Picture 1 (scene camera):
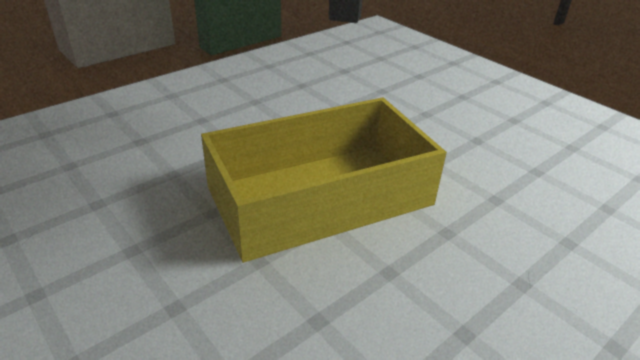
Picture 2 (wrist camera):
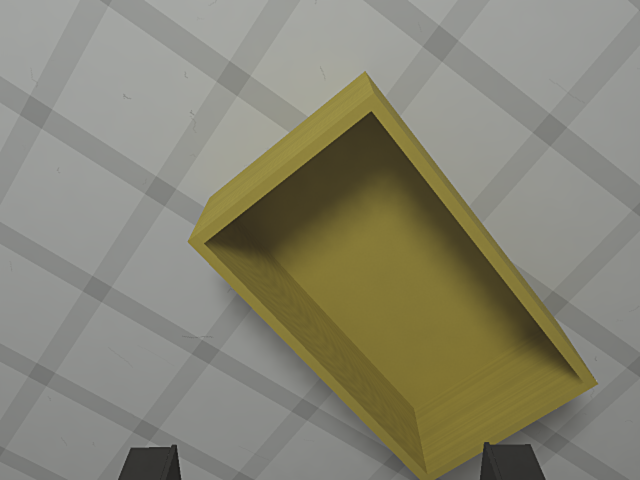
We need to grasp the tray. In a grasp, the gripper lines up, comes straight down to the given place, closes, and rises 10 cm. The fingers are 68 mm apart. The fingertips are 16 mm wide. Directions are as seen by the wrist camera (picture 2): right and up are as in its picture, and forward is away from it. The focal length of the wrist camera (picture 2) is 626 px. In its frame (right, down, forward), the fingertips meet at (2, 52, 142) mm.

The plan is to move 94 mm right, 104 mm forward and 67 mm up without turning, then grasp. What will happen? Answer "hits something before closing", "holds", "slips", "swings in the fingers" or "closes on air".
hits something before closing

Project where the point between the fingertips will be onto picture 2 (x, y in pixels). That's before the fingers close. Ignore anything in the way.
(564, 201)

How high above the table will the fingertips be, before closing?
9 mm

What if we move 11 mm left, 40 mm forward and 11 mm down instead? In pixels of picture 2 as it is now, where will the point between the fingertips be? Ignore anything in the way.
(291, 456)

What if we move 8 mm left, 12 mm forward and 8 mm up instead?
(296, 420)

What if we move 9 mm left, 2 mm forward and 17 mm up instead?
(292, 393)

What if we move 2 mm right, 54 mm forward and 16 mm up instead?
(335, 355)

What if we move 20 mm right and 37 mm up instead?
(416, 305)
